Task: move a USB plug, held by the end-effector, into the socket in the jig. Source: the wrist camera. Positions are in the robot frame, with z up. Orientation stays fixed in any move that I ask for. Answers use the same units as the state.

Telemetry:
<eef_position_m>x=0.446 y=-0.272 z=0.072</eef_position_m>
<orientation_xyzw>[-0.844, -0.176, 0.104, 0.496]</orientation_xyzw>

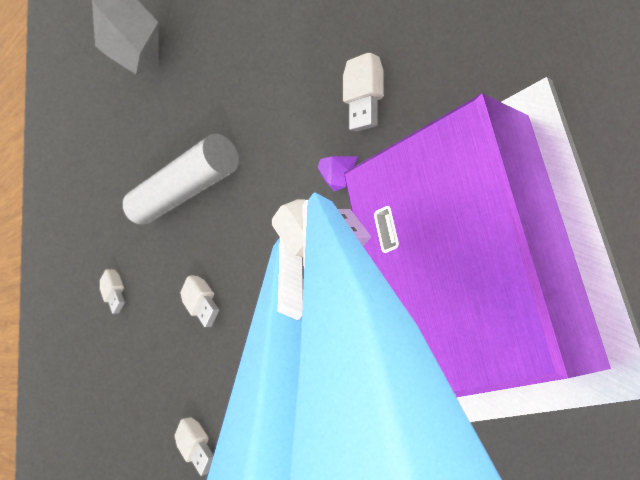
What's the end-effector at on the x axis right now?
0.446 m
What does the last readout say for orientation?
[-0.844, -0.176, 0.104, 0.496]
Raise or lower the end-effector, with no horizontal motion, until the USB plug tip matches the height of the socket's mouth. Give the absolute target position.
x=0.446 y=-0.272 z=0.058
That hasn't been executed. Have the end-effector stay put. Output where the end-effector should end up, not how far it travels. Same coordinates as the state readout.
x=0.446 y=-0.272 z=0.072
